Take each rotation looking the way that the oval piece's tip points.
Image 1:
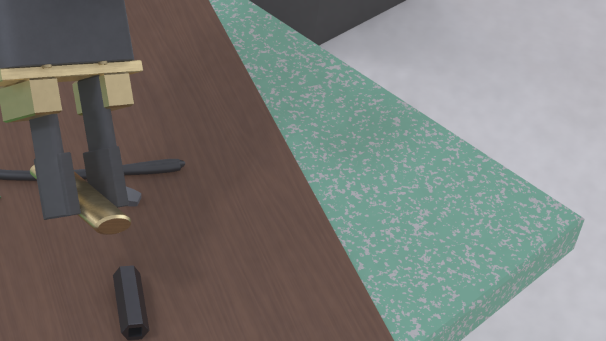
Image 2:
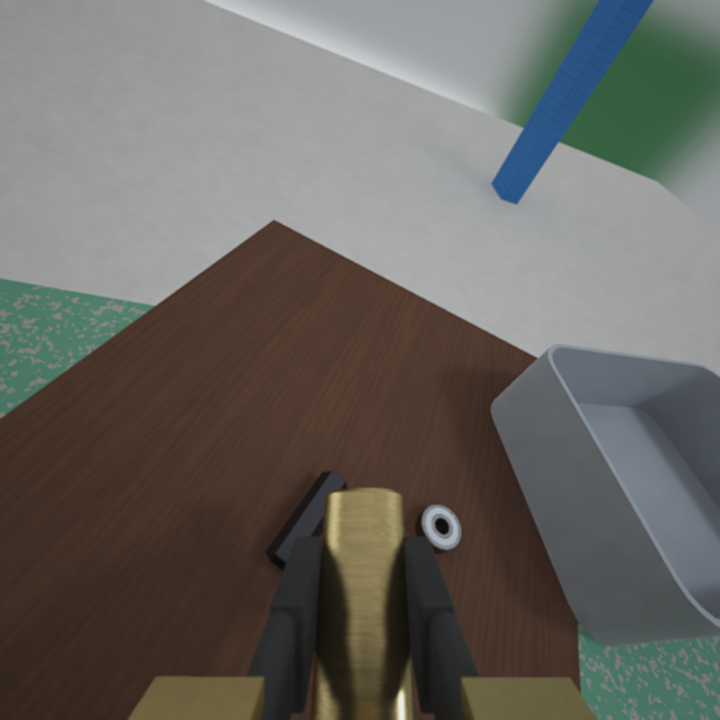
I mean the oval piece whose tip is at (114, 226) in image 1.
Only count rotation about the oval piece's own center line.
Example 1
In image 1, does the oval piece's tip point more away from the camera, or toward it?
Toward
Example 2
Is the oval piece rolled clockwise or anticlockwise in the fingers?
Anticlockwise
